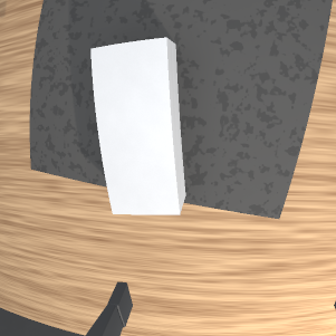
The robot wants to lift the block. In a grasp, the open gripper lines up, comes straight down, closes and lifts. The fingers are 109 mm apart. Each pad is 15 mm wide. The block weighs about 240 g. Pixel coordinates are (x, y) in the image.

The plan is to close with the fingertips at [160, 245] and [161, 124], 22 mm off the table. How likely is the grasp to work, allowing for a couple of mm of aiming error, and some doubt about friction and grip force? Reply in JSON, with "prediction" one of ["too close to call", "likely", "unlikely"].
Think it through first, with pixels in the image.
Way in: a finger hits the block at [145, 125].
Answer: {"prediction": "unlikely"}
